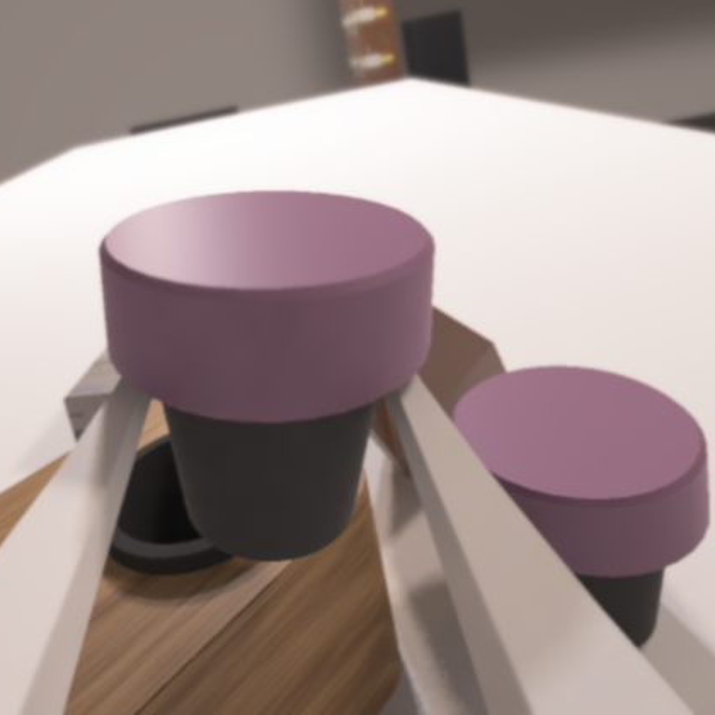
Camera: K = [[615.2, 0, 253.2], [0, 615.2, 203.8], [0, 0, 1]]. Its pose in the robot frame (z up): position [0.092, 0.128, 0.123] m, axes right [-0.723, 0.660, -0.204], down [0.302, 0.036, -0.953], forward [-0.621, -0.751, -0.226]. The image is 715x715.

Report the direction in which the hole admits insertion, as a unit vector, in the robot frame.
[0.00, 0.00, -1.00]
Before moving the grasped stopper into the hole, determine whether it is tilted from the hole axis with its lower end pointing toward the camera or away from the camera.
away
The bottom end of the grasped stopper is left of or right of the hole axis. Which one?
right
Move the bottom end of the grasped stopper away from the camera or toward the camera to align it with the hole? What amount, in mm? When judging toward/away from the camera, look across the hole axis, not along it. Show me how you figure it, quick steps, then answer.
Lower end at [270, 493], hole at [193, 479]
Gap along the axis ≈ 11.5 mm
Pushed straight in, it lands at [284, 555]
Its miss has a component of 100.1 px toward the camera
Scale that way ≈ 3.92 px/mm
Offset = 100.1 / 3.92 = 25.5 mm
Final answer: away, 25.5 mm
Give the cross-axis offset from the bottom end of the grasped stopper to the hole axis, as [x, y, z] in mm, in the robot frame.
[-2.7, -28.1, 0.0]
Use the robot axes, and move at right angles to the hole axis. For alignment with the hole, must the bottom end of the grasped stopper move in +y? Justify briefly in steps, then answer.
Move right ≈ -12.0 mm, along [-0.86, 0.51, 0.00]
Move away from the camera ≈ 25.5 mm, along [-0.51, -0.86, 0.00]
y: -12.0 × 0.51 + 25.5 × -0.86 = -28.0 mm
Final answer: no
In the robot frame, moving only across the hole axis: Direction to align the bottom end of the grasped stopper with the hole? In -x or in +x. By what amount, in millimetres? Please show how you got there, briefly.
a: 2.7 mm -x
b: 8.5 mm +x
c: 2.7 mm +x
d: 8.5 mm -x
Move right ≈ -12.0 mm, along [-0.86, 0.51, 0.00]
Move away from the camera ≈ 25.5 mm, along [-0.51, -0.86, 0.00]
x: -12.0 × -0.86 + 25.5 × -0.51 = -2.7 mm
Final answer: a
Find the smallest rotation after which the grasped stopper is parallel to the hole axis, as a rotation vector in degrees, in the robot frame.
[8, 7, 0]
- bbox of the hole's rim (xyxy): [111, 428, 274, 544]
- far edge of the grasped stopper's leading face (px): [253, 442]
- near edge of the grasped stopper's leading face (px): [291, 559]
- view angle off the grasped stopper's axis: 50°
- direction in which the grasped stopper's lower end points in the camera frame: [0.02, 0.97, 0.26]
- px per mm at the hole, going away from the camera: 3.2
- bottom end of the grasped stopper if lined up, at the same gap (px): [179, 427]
